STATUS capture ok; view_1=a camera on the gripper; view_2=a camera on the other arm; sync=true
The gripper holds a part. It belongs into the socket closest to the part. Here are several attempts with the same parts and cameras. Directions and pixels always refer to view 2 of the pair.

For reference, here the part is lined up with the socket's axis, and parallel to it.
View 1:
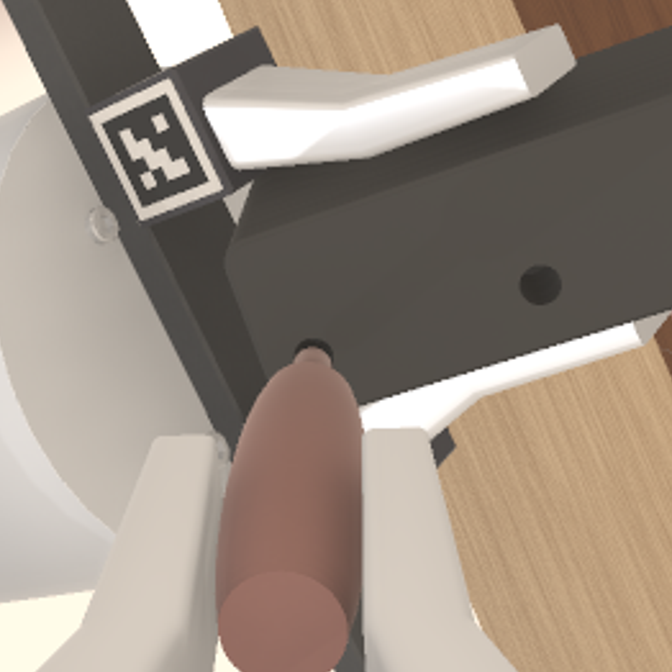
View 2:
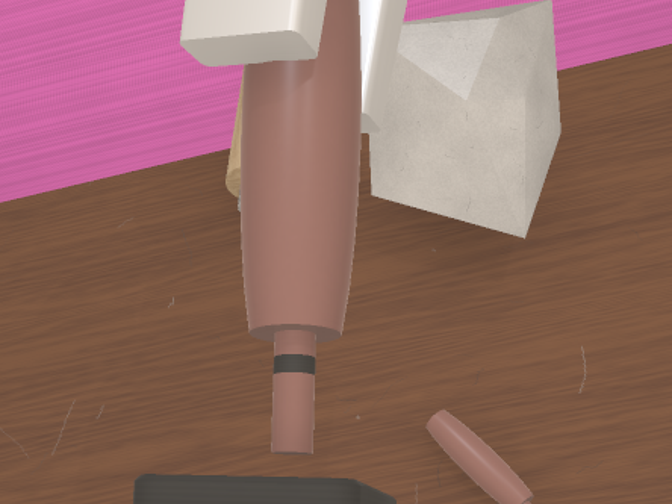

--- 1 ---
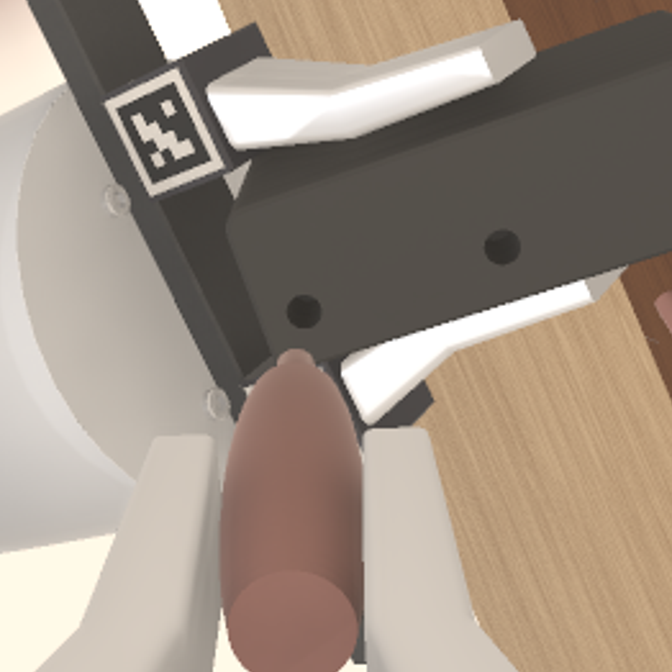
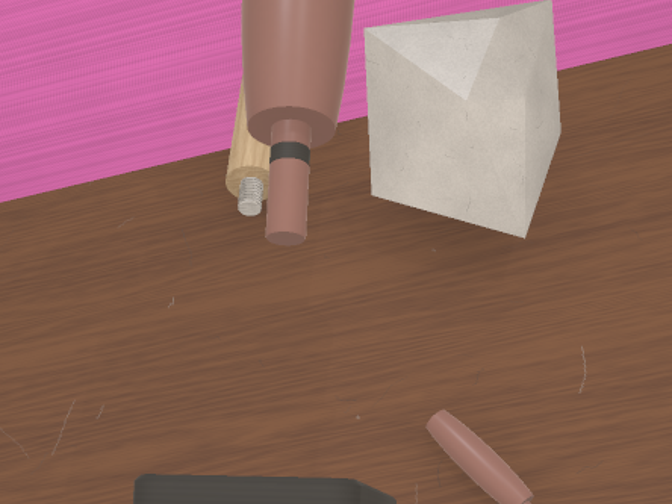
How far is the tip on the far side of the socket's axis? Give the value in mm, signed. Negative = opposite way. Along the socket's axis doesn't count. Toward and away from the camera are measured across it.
+0.9

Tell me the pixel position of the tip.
[285, 238]

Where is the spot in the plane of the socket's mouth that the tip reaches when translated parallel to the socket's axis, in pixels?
[278, 479]

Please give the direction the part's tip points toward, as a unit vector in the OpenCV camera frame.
[-0.05, 0.99, -0.14]

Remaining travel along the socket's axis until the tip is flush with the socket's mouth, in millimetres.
24.2 mm

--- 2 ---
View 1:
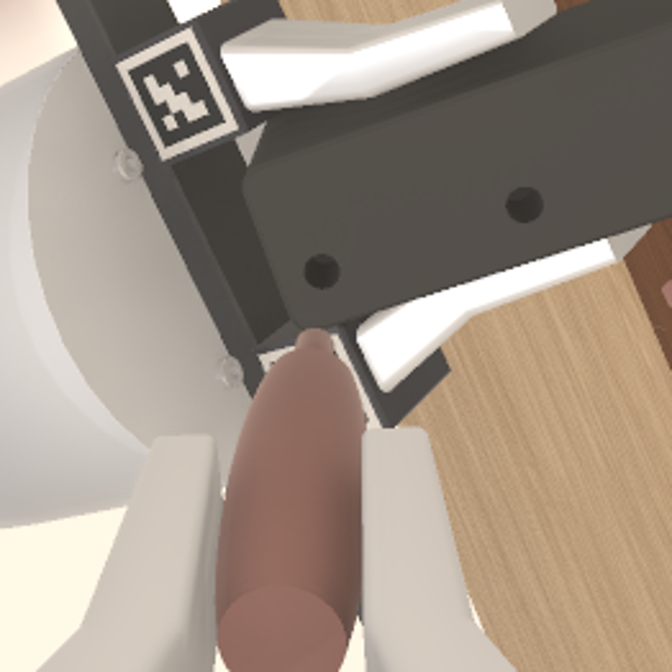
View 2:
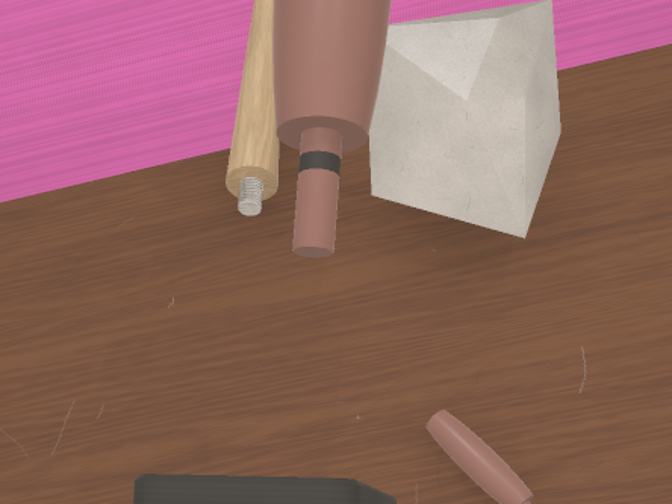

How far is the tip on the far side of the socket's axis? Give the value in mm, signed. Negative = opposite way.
-0.8

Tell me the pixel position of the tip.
[313, 252]

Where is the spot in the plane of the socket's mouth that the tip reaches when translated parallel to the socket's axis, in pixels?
[307, 479]

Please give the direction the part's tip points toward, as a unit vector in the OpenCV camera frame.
[-0.08, 0.99, -0.06]

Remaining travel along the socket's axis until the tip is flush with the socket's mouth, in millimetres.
22.3 mm

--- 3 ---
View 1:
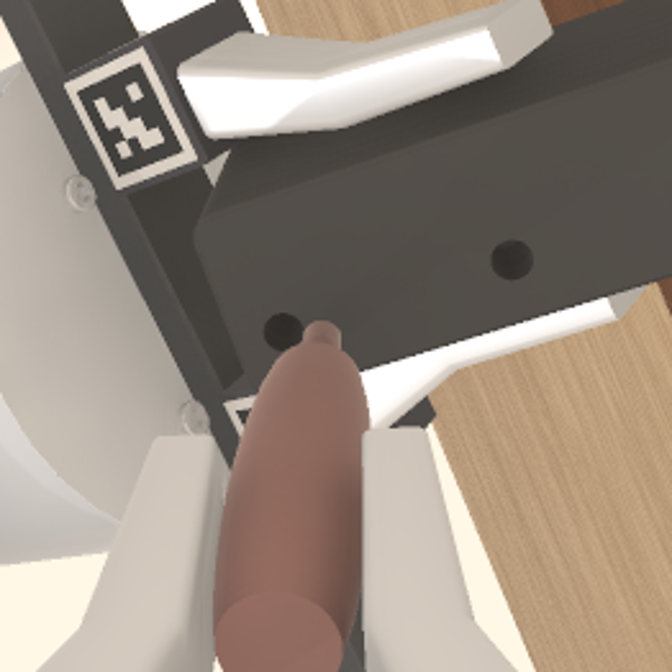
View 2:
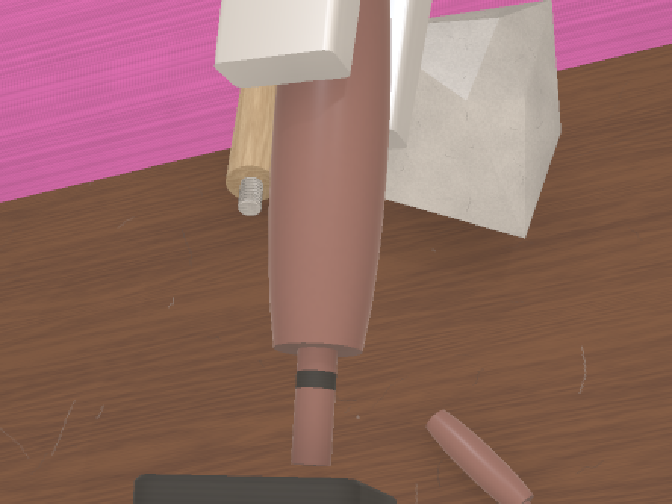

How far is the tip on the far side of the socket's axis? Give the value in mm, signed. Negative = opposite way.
+3.7

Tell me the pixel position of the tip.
[310, 465]

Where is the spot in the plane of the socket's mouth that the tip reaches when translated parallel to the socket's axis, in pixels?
[310, 481]

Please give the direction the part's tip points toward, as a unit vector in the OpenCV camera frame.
[-0.06, 1.00, -0.06]

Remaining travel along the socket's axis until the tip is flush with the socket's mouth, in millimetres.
1.7 mm

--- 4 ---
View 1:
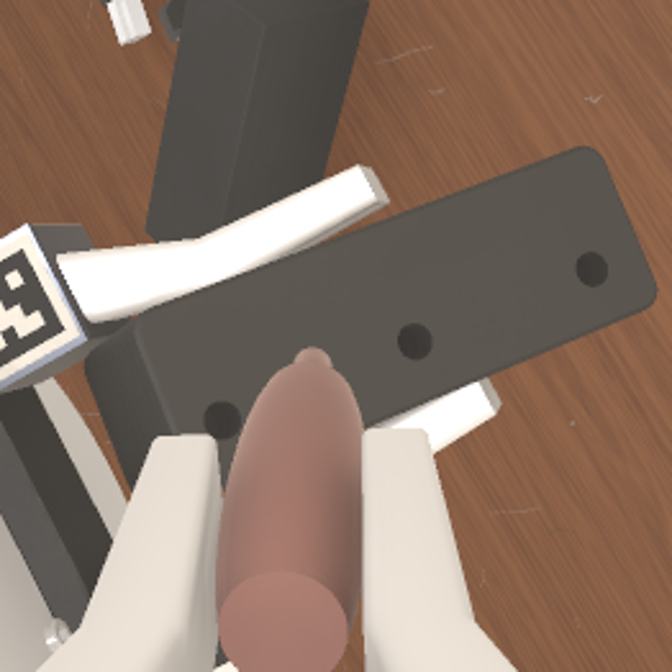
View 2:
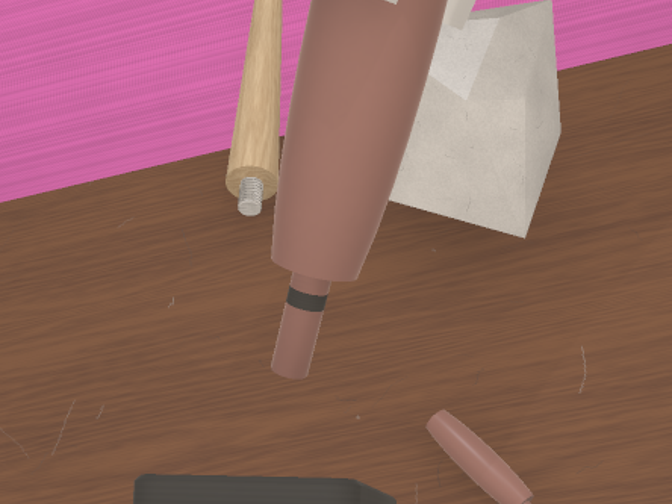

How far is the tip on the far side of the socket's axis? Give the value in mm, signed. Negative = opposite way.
+8.5

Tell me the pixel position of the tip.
[288, 371]

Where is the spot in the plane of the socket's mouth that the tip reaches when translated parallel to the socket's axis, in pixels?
[285, 482]

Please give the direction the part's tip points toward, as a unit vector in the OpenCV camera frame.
[-0.21, 0.89, 0.41]

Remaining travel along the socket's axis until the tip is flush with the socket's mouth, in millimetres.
12.0 mm

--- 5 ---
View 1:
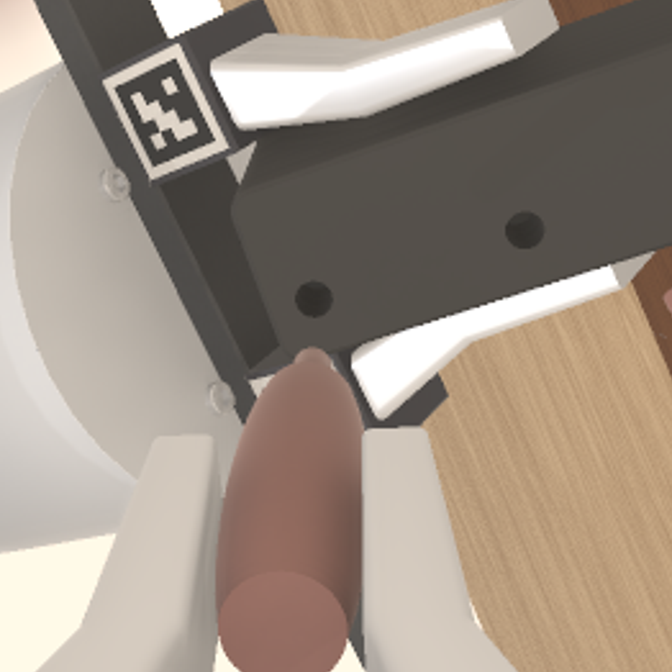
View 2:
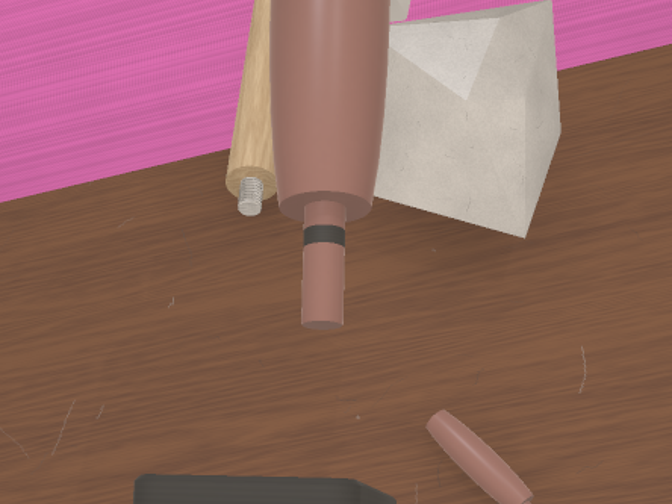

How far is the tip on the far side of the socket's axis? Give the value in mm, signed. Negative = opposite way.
-0.9

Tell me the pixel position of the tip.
[322, 325]

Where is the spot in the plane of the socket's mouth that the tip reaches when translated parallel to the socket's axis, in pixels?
[318, 479]

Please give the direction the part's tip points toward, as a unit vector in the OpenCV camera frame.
[-0.03, 0.99, -0.10]

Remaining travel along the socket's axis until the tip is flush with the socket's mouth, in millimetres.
15.0 mm
